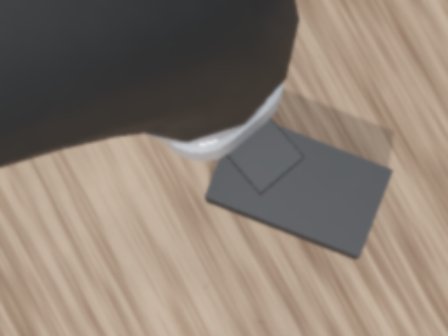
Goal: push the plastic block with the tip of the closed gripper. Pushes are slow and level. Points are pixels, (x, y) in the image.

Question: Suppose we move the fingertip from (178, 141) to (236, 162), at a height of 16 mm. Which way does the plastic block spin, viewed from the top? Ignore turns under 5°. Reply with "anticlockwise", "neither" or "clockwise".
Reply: neither
